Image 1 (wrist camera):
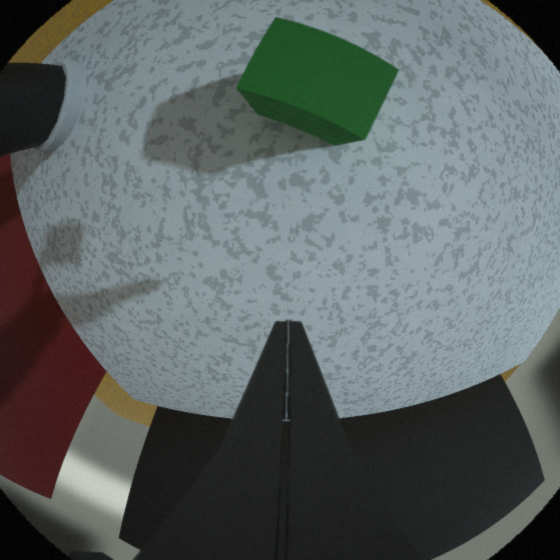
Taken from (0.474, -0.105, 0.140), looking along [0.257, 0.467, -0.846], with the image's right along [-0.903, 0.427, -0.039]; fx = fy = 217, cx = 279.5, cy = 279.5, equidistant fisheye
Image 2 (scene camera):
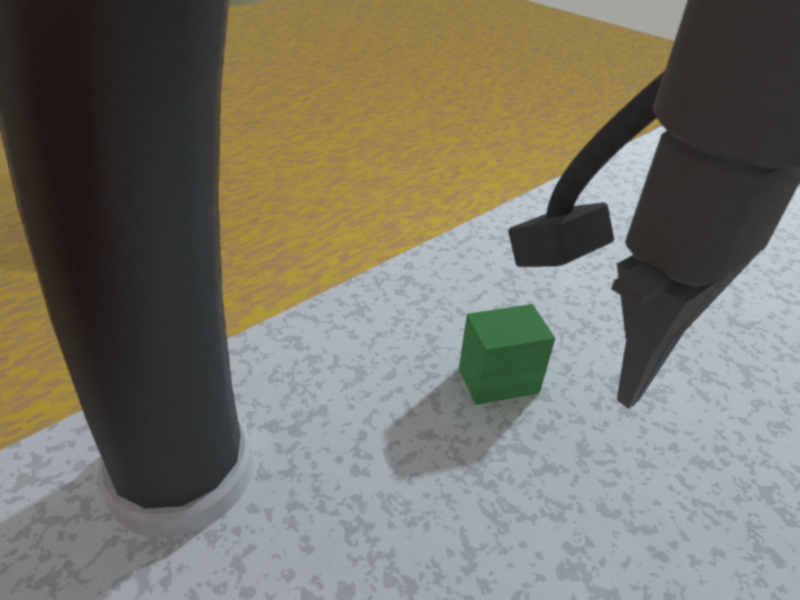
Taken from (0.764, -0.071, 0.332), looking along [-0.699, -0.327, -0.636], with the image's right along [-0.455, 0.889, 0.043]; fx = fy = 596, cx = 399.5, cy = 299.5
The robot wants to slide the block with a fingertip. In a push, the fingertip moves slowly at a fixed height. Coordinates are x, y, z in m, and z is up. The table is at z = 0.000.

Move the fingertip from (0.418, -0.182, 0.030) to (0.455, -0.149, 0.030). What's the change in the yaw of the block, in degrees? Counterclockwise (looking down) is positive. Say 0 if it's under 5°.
30
